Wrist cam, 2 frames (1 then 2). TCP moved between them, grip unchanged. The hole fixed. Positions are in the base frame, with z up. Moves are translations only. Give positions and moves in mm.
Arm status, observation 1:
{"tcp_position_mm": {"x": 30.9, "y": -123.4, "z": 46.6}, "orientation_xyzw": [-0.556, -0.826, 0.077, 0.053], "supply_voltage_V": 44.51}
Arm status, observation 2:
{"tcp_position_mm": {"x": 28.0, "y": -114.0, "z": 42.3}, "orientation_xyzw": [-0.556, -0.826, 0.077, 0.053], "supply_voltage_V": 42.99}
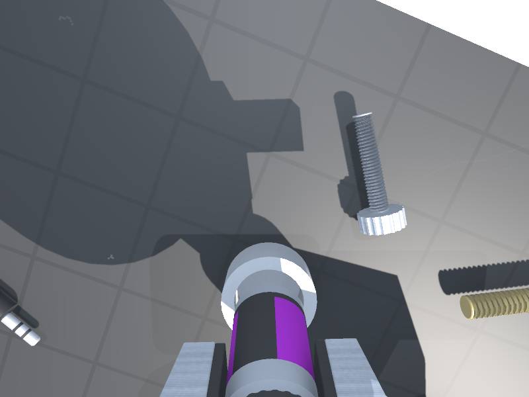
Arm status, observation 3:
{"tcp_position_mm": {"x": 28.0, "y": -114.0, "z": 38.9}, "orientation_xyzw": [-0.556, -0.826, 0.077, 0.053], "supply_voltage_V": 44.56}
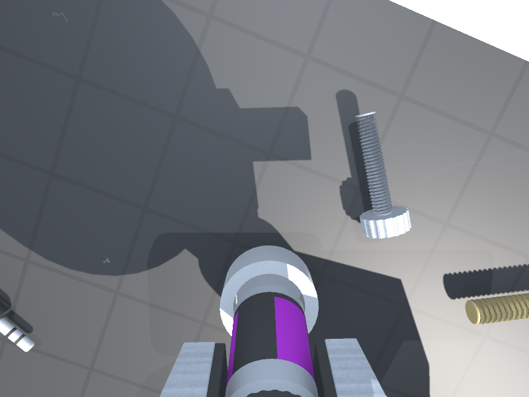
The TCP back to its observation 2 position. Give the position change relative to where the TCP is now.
{"x": 0.0, "y": 0.0, "z": 3.4}
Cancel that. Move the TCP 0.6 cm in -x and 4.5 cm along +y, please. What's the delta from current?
{"x": -6.0, "y": 45.0, "z": 0.0}
